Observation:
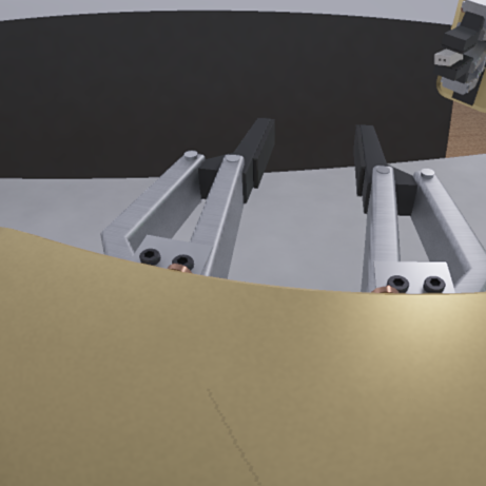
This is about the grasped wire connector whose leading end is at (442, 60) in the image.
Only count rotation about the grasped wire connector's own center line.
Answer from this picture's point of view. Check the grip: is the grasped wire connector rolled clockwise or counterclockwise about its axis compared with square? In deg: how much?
13 degrees counterclockwise
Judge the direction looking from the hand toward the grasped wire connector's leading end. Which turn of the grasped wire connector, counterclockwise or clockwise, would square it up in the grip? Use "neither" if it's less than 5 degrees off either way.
counterclockwise
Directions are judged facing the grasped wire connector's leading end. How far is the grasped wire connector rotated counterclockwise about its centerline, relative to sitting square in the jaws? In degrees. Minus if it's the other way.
13
